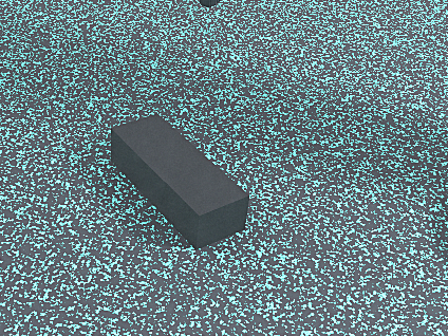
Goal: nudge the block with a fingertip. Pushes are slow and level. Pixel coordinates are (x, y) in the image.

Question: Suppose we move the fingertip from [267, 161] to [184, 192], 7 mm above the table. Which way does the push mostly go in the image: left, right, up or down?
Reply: left

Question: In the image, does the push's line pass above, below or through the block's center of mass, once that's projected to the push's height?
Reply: Below it

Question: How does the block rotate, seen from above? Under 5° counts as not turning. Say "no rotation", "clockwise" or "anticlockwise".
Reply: clockwise
